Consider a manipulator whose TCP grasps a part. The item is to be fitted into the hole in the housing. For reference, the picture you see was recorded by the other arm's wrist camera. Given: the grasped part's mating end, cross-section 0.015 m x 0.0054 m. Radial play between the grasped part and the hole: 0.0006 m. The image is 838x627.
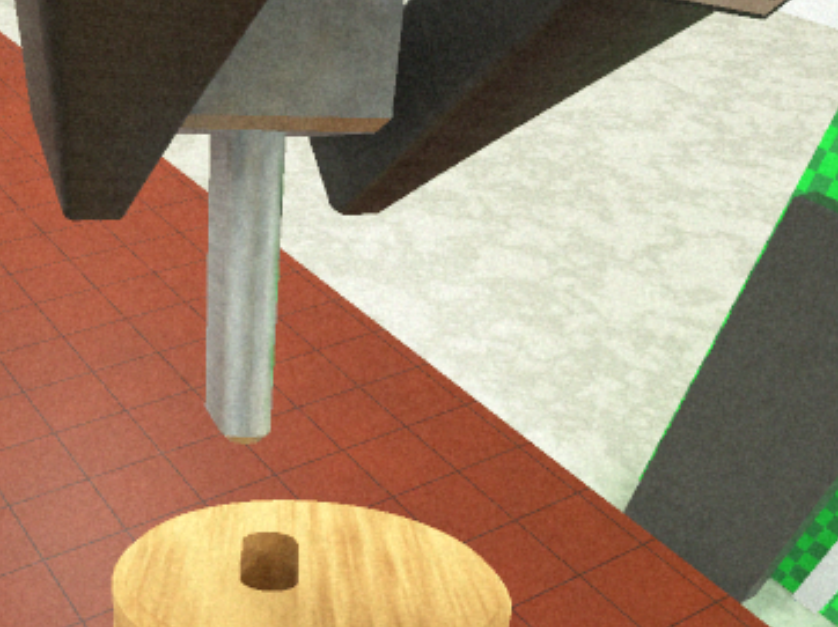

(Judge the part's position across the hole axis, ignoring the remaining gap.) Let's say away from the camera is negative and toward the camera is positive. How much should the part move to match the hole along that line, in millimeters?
+4 mm

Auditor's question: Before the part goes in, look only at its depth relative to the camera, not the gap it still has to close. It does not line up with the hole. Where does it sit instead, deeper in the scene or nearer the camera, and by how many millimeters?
Deeper in the scene, 4 mm

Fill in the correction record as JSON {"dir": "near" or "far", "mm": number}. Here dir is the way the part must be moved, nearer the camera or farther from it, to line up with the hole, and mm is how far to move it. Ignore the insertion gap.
{"dir": "near", "mm": 4}

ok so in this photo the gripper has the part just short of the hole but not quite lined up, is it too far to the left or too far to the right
too far to the left

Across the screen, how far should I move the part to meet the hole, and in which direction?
5 mm to the right
